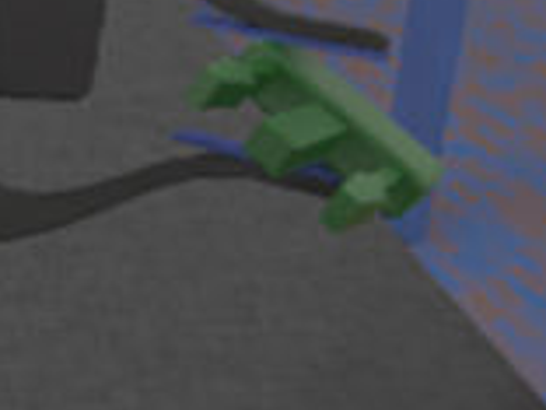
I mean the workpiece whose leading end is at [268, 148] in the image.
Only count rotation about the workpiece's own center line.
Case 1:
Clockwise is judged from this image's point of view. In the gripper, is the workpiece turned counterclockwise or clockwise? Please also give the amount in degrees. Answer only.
28.1° clockwise
